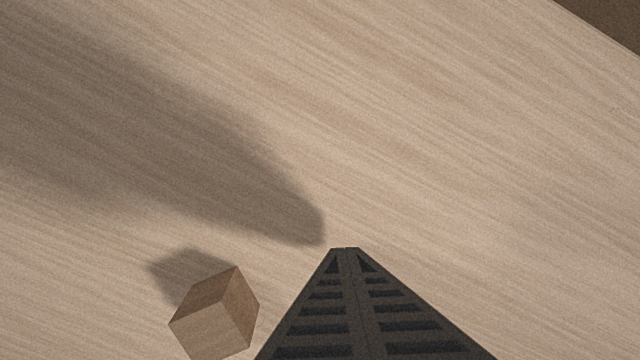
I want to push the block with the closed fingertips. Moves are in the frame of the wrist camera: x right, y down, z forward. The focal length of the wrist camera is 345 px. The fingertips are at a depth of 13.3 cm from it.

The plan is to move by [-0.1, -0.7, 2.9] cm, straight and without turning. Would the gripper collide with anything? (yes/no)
yes
